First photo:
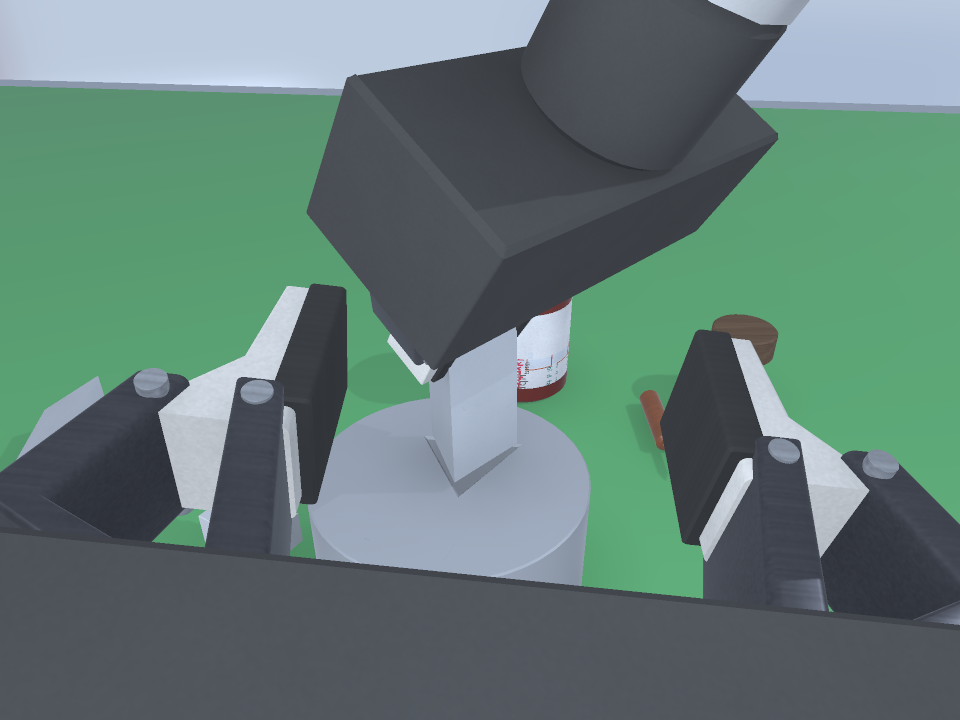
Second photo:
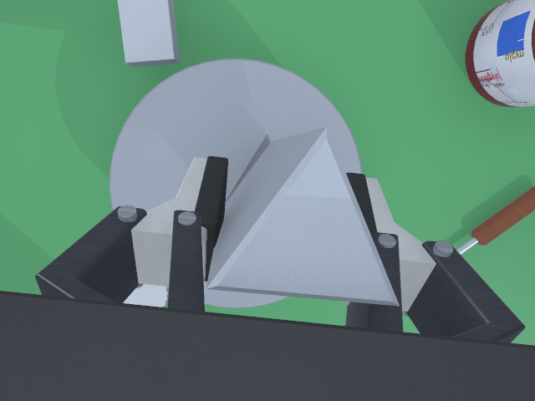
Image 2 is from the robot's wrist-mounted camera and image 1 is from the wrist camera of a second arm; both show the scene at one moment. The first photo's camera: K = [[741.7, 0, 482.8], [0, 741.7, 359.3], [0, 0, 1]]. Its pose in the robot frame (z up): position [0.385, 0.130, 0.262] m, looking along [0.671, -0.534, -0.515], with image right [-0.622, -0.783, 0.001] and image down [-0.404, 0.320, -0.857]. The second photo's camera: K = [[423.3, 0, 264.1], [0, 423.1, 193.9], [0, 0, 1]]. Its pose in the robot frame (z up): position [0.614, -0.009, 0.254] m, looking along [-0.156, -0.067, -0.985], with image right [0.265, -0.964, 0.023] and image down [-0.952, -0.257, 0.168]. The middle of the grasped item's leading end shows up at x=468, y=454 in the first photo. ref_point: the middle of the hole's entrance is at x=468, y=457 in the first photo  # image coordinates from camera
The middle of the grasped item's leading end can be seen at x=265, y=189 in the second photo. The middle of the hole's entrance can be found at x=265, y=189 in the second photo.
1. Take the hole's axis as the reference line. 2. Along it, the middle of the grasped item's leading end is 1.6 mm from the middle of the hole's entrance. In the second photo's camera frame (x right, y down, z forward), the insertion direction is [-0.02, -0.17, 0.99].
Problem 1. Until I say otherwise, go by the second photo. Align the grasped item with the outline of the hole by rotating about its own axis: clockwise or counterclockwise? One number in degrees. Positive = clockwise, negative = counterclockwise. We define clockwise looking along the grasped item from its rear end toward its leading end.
-5
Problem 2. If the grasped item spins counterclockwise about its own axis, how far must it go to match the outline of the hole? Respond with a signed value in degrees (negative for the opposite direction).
5
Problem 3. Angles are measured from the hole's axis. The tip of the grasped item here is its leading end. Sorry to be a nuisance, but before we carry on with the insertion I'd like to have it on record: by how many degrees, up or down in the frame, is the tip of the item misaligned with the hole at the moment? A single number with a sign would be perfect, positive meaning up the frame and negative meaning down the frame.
-4°
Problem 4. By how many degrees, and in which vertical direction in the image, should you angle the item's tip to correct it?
4° up
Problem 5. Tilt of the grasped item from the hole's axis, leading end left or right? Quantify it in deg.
left, 3 degrees
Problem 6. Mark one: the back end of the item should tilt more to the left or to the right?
left
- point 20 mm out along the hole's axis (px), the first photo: x=467, y=420
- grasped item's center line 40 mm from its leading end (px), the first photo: x=464, y=372
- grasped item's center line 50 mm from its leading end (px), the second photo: x=277, y=202
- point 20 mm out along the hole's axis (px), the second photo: x=266, y=196
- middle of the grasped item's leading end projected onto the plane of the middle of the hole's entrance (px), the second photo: x=265, y=189
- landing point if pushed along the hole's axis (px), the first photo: x=468, y=457
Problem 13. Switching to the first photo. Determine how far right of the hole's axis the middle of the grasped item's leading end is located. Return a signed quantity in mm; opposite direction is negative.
0.0
